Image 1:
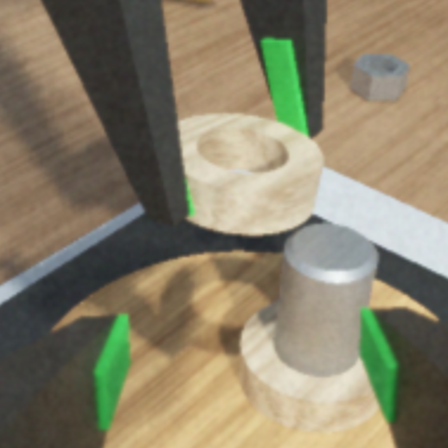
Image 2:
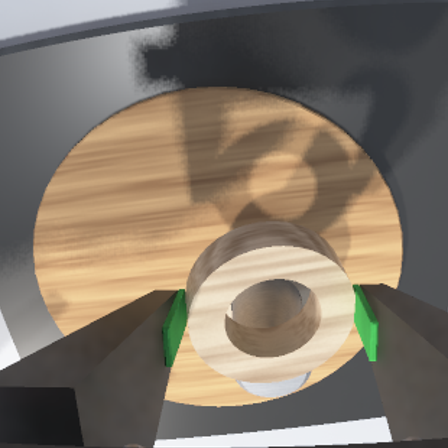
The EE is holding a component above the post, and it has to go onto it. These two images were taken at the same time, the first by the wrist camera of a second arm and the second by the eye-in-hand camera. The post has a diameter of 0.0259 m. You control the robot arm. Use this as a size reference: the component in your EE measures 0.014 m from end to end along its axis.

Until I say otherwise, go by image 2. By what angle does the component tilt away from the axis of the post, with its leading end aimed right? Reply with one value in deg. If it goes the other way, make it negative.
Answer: -6
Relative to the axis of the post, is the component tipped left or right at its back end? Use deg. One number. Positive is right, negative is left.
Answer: +6
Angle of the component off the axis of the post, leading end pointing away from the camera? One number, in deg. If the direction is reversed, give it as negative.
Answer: -1
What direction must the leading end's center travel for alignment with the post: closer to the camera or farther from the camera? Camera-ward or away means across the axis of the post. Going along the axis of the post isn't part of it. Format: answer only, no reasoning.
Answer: Farther
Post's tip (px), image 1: x=331, y=246
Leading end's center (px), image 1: x=236, y=191
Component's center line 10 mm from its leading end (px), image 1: x=241, y=161
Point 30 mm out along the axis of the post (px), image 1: x=346, y=152
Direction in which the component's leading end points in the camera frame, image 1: [-0.11, 0.79, 0.60]
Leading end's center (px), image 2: x=265, y=291
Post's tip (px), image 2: x=273, y=373
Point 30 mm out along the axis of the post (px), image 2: x=279, y=442
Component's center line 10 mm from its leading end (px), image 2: x=271, y=312
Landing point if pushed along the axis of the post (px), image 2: x=265, y=286
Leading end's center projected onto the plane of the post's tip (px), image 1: x=236, y=198
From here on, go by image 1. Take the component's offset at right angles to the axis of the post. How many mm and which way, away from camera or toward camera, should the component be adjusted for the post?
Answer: 18.7 mm toward the camera.
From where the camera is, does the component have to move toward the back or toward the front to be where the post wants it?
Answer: front
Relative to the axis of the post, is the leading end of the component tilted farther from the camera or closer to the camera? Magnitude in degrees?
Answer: Closer, 5°
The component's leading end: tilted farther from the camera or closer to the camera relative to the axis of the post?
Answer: Closer
